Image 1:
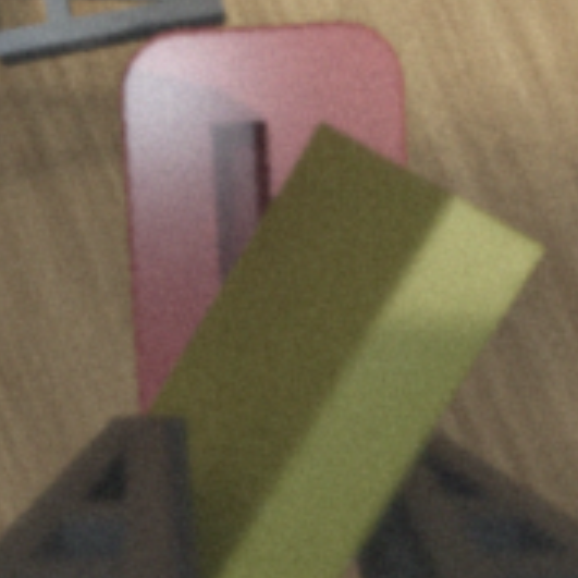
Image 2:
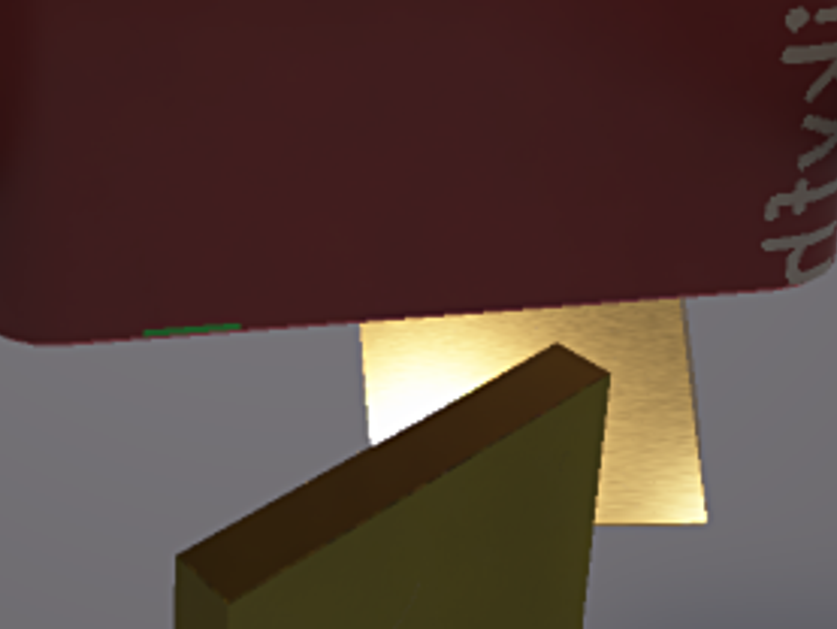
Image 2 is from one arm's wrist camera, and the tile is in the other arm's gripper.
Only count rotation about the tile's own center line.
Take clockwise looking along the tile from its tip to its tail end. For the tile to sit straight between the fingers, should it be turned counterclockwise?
No

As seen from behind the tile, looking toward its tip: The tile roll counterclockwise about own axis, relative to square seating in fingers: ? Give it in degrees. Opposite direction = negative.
-31

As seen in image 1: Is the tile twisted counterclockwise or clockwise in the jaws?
Clockwise

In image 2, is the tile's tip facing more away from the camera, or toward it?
Toward
